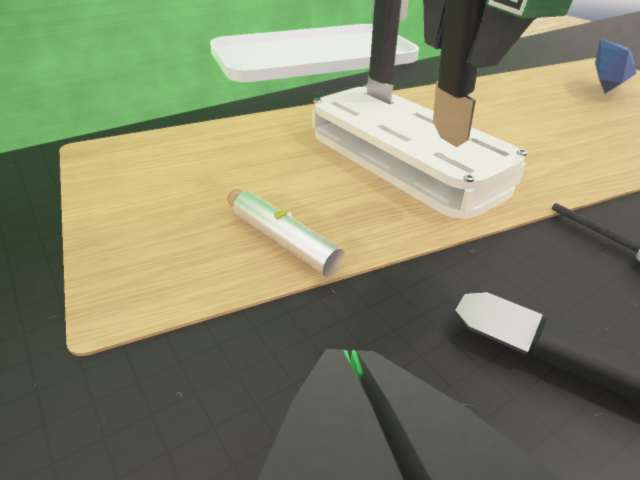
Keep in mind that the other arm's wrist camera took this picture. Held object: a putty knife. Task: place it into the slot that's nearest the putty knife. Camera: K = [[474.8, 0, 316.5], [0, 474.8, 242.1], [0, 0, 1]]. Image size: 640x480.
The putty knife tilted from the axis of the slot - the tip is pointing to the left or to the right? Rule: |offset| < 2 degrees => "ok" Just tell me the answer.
Right
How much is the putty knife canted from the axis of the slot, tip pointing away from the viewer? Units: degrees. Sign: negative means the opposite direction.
14
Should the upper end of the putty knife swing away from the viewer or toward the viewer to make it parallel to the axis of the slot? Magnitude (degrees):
14 degrees away
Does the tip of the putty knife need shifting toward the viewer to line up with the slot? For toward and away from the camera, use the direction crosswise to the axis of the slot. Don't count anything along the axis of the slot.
No
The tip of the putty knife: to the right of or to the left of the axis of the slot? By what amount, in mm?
4.3 mm left
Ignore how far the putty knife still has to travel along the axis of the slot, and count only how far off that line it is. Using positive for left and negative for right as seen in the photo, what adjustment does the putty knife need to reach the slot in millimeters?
-4.3 mm
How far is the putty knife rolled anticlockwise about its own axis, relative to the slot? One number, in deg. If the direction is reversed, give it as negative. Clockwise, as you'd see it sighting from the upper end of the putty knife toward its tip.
-2
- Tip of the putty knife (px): [448, 142]
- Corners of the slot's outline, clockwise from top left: [431, 154], [437, 151], [475, 170], [469, 173]
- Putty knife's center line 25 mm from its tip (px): [453, 102]
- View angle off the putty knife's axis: 51 degrees
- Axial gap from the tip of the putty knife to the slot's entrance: 15.4 mm
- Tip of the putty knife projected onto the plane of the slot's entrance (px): [443, 167]
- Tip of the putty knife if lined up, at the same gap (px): [458, 137]
